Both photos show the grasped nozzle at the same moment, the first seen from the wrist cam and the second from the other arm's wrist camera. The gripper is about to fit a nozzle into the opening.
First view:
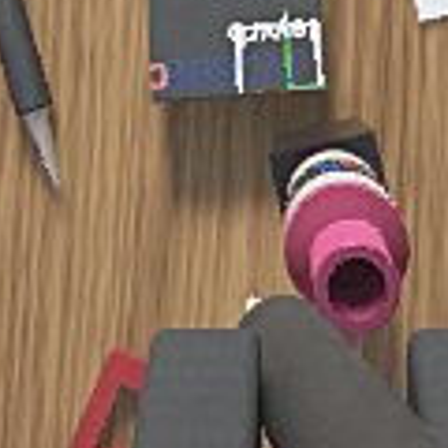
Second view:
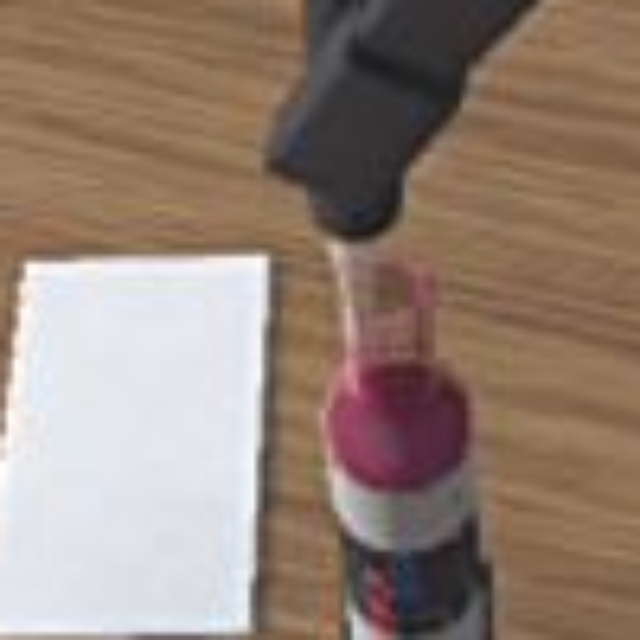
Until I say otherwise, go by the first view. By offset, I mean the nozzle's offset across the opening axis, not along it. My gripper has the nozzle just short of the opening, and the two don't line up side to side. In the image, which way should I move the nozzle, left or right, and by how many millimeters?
Right, 14.0 mm
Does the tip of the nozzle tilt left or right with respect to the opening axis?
left
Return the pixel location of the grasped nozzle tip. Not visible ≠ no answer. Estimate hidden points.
(252, 303)
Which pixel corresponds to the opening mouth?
(357, 288)
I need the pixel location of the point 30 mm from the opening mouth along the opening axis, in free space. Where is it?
(370, 340)
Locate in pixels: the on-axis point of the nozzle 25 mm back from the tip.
(284, 351)
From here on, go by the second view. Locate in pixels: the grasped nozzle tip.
(358, 338)
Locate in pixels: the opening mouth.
(386, 288)
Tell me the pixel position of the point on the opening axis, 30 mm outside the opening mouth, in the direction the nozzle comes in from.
(374, 159)
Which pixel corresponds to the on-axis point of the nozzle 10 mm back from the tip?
(357, 285)
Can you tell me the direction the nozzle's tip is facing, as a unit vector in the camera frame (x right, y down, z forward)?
[-0.02, 0.78, 0.63]
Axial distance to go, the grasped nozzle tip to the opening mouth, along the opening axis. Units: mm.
10.3 mm
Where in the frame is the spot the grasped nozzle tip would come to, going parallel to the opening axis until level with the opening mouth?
(363, 380)
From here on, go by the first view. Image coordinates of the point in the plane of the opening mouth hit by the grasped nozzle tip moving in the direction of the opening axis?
(255, 288)
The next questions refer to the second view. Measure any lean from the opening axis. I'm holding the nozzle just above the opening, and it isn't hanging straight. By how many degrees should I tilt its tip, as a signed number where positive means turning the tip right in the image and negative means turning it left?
3.2°
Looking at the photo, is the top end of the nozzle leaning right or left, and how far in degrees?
Right, 3.2°
